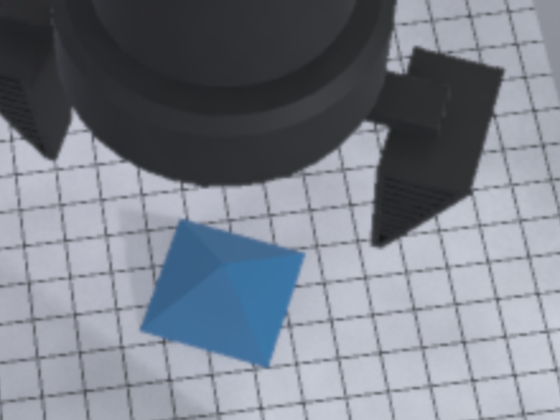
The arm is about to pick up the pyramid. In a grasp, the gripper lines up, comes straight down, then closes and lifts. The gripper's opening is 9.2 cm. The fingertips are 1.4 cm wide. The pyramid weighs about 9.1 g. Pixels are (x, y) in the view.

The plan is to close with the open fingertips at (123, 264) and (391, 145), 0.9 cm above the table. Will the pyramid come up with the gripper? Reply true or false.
false
